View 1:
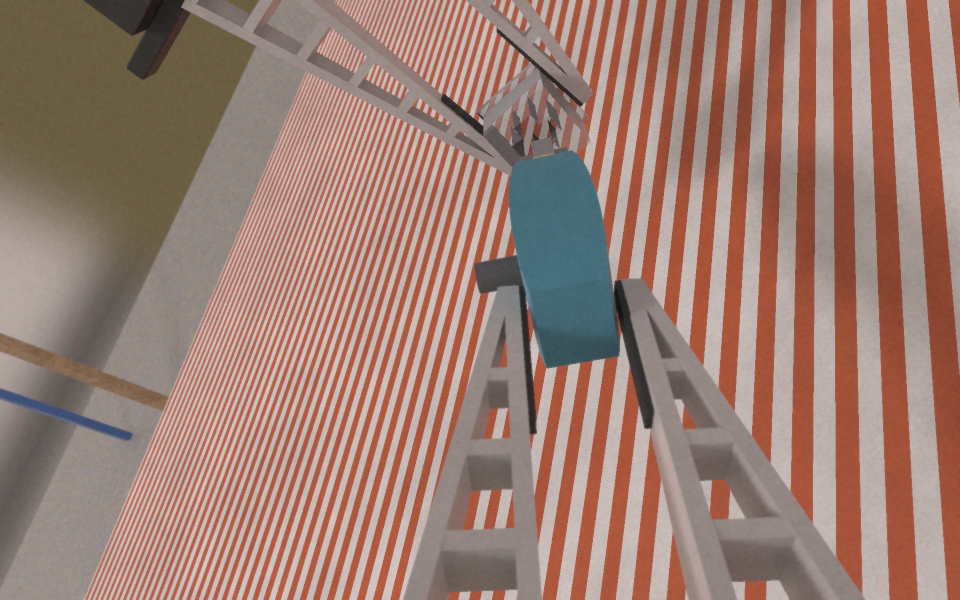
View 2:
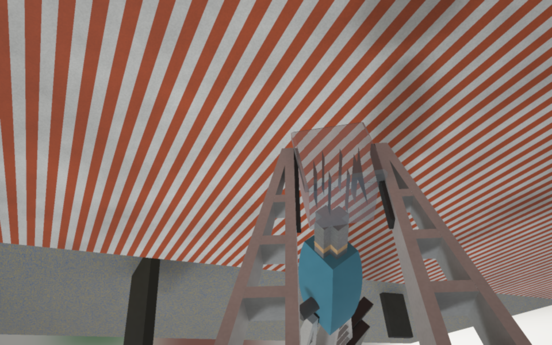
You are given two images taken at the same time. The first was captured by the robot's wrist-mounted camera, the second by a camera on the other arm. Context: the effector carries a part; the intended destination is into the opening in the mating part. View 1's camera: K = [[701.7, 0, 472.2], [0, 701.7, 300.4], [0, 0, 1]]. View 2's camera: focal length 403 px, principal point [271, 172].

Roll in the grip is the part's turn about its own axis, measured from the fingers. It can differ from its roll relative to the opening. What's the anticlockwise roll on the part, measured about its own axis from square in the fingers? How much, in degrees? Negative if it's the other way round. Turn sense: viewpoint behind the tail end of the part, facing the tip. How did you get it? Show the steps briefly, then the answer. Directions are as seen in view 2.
Across its tip, its midline runs from [319, 225] to [343, 209]
Square in the fingers, that would run from [321, 227] to [341, 208]
So it's rolled about 8° anticlockwise
Answer: 8
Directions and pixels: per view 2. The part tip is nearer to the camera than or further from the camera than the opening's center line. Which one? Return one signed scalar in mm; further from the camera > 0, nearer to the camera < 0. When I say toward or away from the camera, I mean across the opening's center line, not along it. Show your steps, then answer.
View 2: tip at [331, 217], opening at [334, 200]
View 1: tip at [544, 160], opening at [537, 139]
Let g be the gap along the axis, d the offset away from view 2's camera, and s the offset to the right in view 2
s ≈ -0.6 mm
In view 2 it looks 6.3 mm out along the axis: 0.66 g - 0.75 d = 6.3
In view 1 it looks 5.8 mm out along the axis: 0.35 g + 0.66 d - 0.66 s = 5.8
Solving: g = 11.8 mm, d = 2.0 mm
Answer: 2.0
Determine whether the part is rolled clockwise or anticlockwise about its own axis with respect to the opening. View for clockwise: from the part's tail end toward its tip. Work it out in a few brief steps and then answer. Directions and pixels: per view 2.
Across its tip, its midline runs from [319, 225] to [343, 209]
Matched to the opening, that would run from [315, 219] to [347, 215]
So it's rolled about 29° clockwise
Answer: Clockwise
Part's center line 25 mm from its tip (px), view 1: [552, 200]
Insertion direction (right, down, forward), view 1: [0.01, -0.55, 0.84]
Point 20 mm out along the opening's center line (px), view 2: [332, 235]
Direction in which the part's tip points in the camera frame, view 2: [-0.08, -0.71, -0.70]
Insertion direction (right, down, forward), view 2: [-0.08, -0.71, -0.70]
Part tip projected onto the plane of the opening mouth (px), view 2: [332, 196]
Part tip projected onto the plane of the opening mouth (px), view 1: [541, 145]
